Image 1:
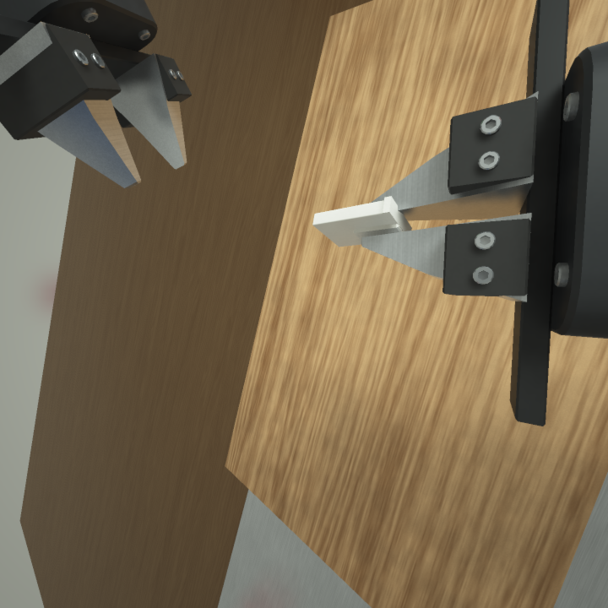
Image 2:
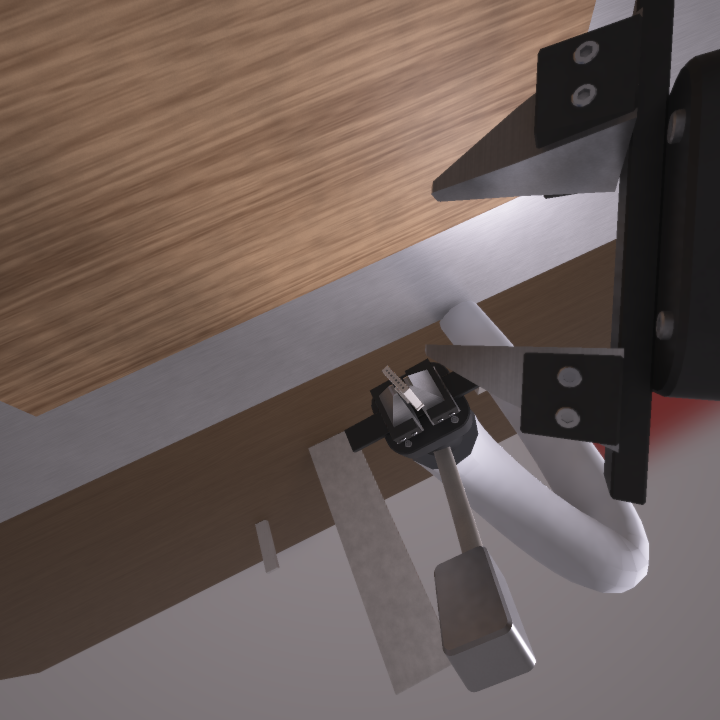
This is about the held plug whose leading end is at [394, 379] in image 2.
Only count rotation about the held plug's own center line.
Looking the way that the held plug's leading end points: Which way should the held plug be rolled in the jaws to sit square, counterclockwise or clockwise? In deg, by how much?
counterclockwise, 15 degrees
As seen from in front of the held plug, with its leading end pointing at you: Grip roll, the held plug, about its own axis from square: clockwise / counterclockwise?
counterclockwise
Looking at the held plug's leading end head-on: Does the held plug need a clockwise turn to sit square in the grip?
yes
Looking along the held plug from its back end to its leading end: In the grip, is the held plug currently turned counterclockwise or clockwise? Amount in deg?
clockwise, 15 degrees
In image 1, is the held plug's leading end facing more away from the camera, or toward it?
away
